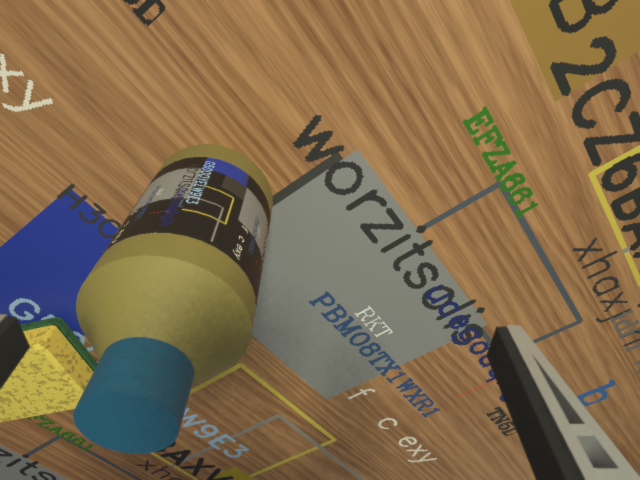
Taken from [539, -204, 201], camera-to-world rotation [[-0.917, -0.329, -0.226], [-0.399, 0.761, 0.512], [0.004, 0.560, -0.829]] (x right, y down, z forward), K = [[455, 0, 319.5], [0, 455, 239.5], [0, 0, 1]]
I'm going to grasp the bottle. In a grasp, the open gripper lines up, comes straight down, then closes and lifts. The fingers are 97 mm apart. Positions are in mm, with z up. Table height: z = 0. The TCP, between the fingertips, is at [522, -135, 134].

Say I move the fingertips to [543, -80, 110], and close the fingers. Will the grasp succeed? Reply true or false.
true
